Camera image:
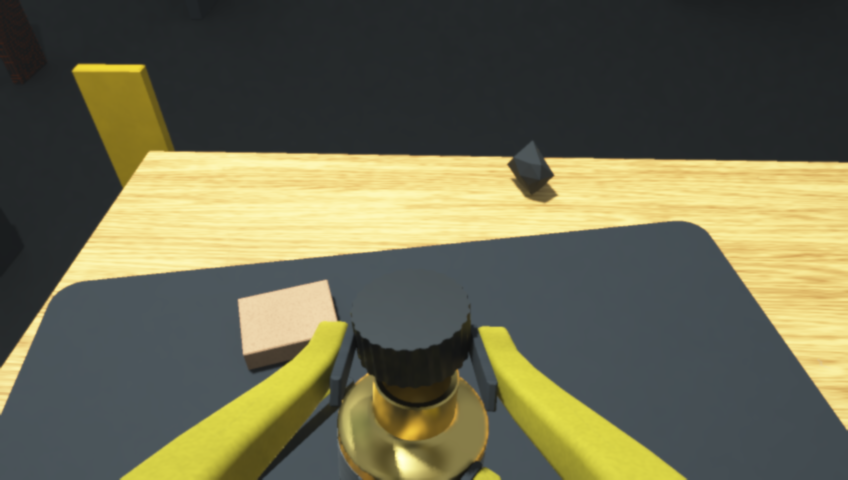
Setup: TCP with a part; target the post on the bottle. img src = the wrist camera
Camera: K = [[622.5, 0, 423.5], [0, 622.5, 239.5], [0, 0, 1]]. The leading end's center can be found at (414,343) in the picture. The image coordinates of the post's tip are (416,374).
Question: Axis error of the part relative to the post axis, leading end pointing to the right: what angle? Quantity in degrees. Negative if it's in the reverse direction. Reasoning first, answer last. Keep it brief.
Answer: Leading end at (414,343)
10 mm back along its center line: (410,312)
If it were straight, that would be at (416,312)
The difference has a component of 5.1 px to the left
At about 4.35 px/mm, that's 5.1 / 4.35 = 1.2 mm
Its rear end leans asin(1.2 / 10) = 7° that way, so its leading end points to the right
Answer: 7
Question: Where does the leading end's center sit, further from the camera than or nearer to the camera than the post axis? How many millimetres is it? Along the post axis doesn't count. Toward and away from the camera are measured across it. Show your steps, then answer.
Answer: Leading end at (414,343), post at (416,374)
Gap along the axis ≈ 9.6 mm
Pushed straight on, it lands at (412,370)
Its miss has a component of 3.1 px further from the camera
Scale that way ≈ 3.08 px/mm
Offset = 3.1 / 3.08 = 1.0 mm
Answer: 1.0 mm further
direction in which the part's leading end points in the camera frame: [0.06, 0.80, 0.59]
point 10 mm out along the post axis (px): (418,345)
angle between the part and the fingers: 62°
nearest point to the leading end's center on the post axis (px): (418,346)
